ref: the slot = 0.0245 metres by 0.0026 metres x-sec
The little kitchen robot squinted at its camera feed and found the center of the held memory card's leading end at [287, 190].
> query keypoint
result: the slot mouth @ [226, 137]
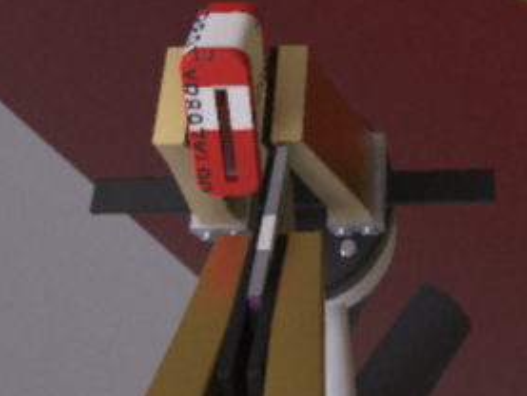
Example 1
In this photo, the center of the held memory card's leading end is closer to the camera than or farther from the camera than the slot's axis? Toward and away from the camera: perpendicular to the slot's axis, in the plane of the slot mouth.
farther
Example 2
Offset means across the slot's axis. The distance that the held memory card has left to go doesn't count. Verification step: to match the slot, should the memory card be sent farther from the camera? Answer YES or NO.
NO
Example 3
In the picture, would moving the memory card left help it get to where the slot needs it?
Yes
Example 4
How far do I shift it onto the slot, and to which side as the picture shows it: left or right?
14 mm to the left
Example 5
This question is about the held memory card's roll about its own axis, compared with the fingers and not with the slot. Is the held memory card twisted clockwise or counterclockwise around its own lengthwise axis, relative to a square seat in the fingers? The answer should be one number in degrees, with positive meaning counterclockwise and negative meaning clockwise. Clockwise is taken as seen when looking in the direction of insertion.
0
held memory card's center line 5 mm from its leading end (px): [283, 210]
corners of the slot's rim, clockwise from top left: [213, 88], [227, 88], [238, 182], [225, 183]
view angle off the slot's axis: 45°
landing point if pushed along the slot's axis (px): [288, 183]
